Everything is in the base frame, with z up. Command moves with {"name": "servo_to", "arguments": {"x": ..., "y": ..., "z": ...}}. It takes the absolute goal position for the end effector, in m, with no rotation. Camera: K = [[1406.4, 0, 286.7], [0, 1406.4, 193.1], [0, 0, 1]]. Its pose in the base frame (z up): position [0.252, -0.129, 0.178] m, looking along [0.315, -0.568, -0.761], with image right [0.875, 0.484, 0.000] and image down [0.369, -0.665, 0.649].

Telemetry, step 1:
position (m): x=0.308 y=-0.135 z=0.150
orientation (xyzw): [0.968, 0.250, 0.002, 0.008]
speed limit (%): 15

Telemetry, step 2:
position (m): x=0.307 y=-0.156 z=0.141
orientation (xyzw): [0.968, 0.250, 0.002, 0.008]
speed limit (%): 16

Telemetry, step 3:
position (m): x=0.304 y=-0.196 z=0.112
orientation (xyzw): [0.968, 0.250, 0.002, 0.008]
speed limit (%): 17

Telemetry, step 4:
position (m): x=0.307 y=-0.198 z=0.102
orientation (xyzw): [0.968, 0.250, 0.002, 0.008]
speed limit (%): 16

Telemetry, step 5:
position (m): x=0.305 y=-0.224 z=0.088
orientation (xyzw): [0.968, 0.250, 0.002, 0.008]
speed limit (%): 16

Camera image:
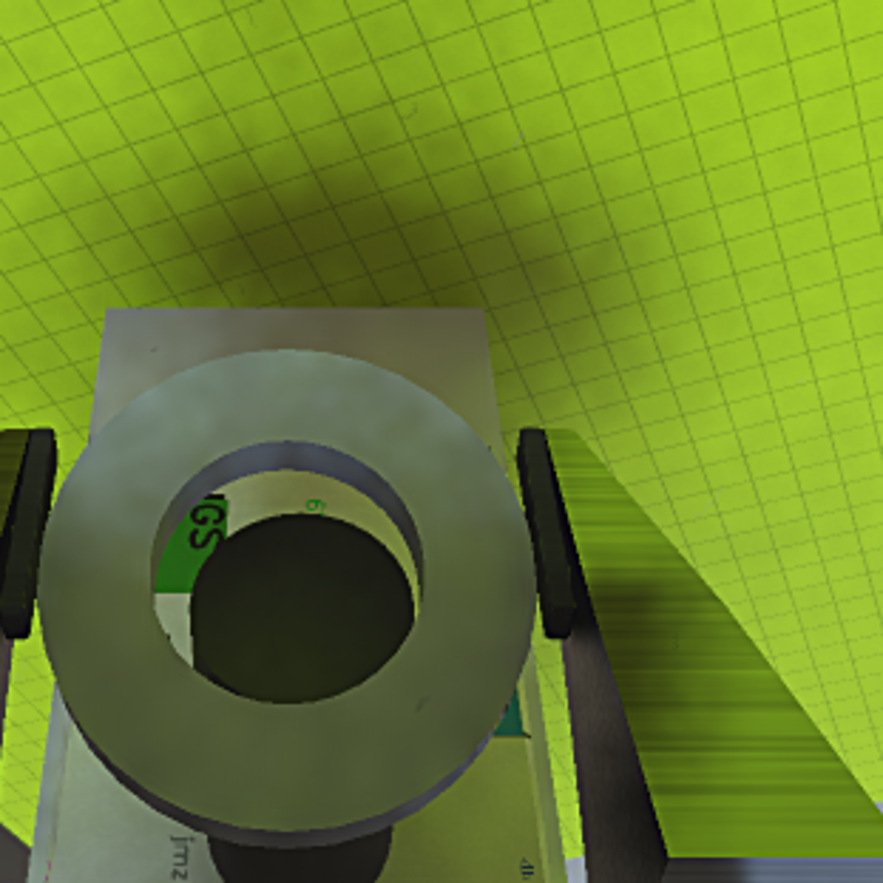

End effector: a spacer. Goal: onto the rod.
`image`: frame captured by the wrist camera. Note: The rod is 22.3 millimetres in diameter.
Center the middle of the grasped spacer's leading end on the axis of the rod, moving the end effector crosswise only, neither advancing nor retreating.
{"name": "servo_to", "arguments": {"x": 0.306, "y": -0.223, "z": 0.086}}
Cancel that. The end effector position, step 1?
x=0.308 y=-0.135 z=0.150
